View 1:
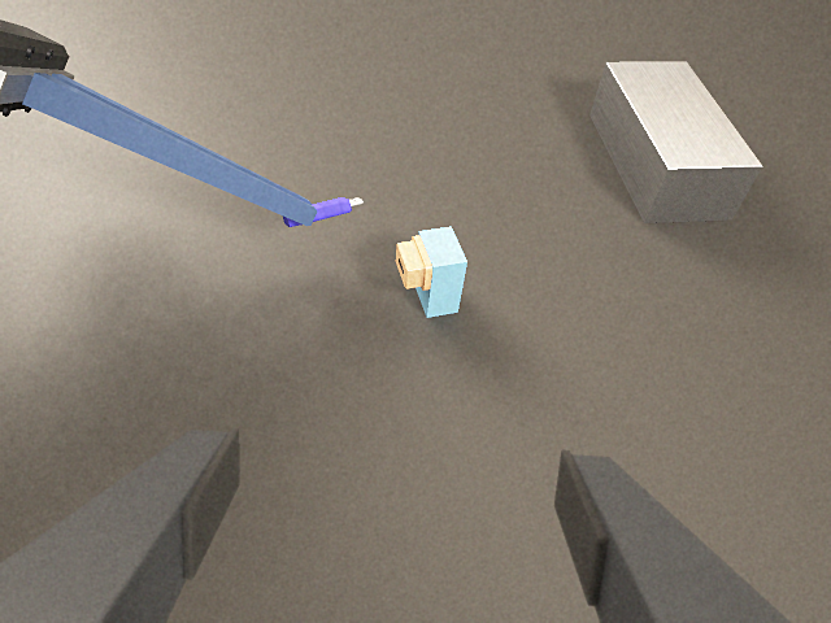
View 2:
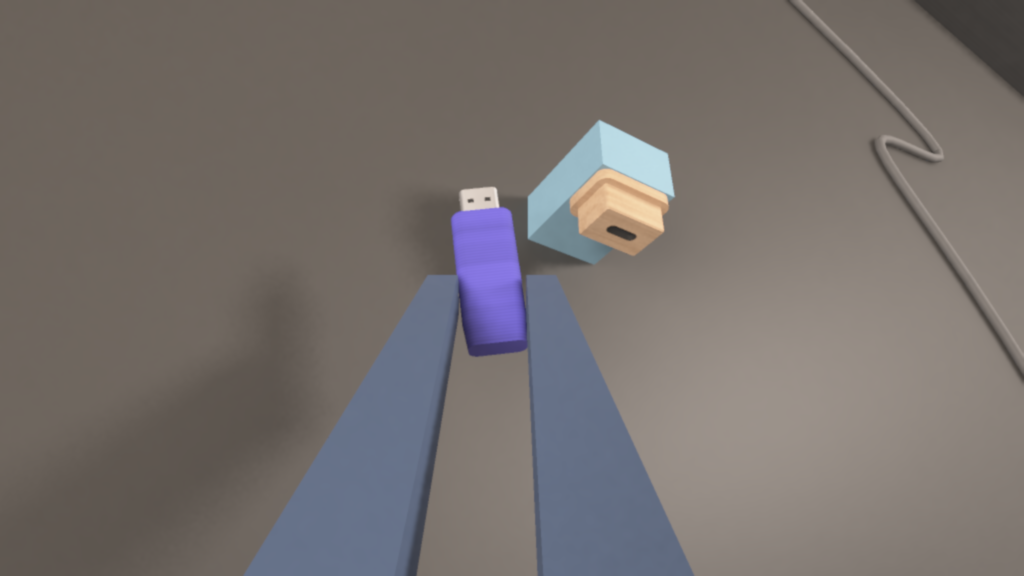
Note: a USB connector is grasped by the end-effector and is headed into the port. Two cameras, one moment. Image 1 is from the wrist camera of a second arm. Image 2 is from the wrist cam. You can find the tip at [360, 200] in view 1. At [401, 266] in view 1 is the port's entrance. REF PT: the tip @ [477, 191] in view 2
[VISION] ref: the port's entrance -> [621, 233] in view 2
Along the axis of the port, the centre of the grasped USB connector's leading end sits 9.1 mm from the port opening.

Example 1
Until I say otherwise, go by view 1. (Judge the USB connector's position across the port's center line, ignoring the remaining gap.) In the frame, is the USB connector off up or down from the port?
up
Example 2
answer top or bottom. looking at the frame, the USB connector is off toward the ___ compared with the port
top
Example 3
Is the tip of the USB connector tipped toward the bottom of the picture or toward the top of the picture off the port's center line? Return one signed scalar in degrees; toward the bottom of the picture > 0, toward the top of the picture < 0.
-7
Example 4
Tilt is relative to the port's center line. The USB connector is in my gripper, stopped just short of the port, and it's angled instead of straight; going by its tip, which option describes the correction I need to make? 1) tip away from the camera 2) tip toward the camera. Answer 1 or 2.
2
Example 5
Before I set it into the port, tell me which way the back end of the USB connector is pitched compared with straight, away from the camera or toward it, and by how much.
Toward the camera by 6°
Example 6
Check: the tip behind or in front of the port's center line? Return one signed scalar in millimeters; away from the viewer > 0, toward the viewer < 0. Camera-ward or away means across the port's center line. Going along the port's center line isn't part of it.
28.4
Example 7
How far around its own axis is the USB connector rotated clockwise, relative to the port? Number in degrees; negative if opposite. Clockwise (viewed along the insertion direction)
-31
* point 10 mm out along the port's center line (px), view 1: [379, 269]
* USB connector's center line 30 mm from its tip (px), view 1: [301, 216]
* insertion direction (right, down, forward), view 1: [0.96, -0.16, 0.22]
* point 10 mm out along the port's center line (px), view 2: [624, 264]
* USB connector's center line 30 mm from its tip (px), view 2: [493, 311]
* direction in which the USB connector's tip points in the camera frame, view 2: [-0.13, -0.86, 0.49]
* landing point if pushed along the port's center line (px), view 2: [479, 161]
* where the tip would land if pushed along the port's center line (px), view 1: [378, 198]
